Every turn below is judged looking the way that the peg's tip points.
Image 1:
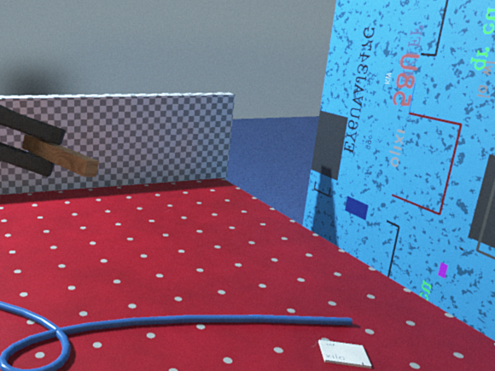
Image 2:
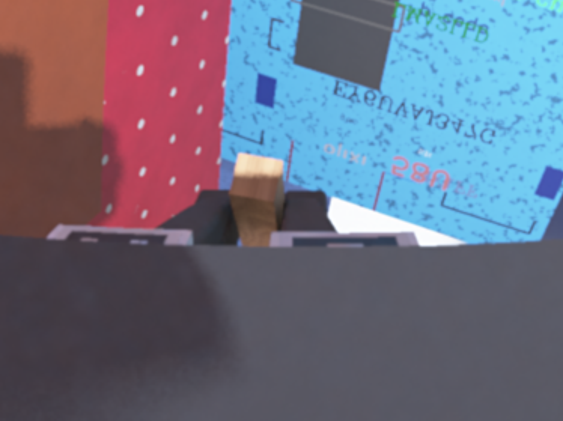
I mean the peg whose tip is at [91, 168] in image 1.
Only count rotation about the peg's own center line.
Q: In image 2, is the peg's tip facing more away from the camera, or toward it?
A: away
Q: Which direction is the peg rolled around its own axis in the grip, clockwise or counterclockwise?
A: clockwise
